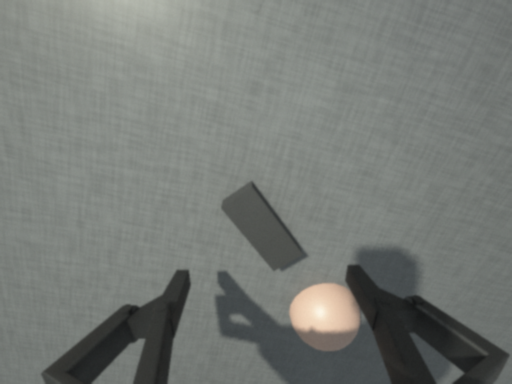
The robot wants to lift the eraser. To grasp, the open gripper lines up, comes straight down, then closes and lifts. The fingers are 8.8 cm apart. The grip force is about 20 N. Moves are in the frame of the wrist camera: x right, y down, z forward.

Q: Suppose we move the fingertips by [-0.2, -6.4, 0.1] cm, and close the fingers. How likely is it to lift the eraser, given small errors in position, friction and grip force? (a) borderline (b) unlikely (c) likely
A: b
